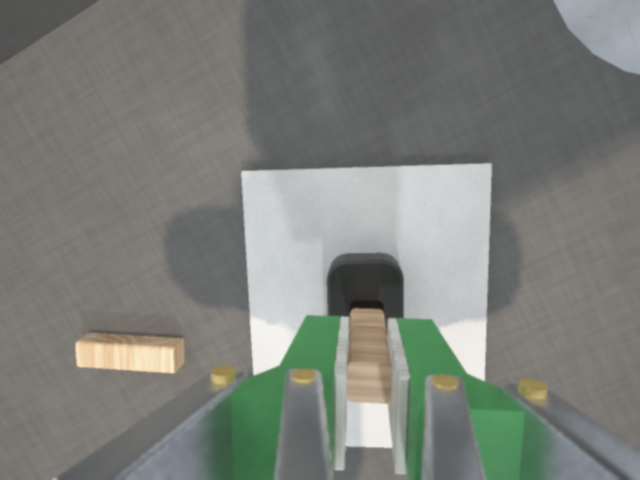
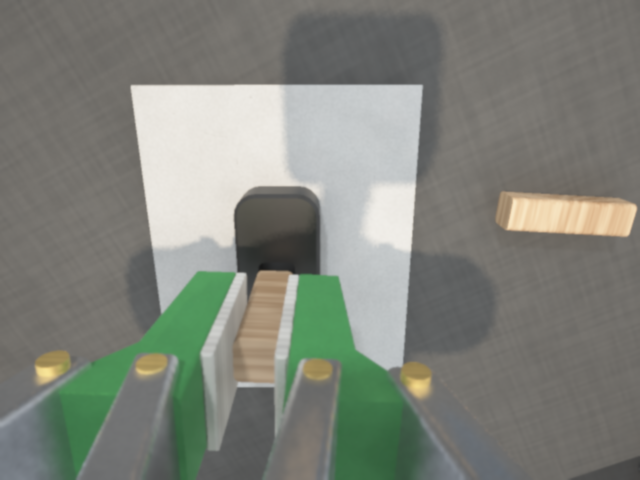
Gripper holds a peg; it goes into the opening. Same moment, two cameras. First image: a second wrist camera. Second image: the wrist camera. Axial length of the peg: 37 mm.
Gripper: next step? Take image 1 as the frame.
It's lined up and straight, so slide it straight in.
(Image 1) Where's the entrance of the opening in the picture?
(366, 316)
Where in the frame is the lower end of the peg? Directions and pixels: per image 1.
(366, 324)
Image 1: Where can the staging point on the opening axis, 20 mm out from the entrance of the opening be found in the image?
(368, 340)
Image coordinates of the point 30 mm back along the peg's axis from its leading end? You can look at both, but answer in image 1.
(368, 368)
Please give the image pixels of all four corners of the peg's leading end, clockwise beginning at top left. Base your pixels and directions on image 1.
(350, 308), (383, 309), (382, 340), (350, 339)
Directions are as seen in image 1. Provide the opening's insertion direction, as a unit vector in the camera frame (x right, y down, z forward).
[0.09, -0.17, 0.98]
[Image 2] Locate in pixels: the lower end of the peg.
(275, 287)
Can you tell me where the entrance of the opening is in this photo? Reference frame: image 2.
(277, 279)
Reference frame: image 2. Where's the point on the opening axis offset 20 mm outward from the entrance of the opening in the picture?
(269, 311)
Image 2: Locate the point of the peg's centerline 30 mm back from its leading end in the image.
(262, 343)
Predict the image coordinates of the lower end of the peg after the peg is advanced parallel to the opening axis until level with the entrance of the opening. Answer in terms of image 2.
(277, 278)
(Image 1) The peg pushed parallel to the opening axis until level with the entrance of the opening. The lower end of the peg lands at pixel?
(366, 317)
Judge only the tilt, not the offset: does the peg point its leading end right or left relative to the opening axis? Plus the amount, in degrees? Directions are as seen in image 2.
0 deg
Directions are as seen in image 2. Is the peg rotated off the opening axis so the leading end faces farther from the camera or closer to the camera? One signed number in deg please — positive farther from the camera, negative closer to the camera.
0
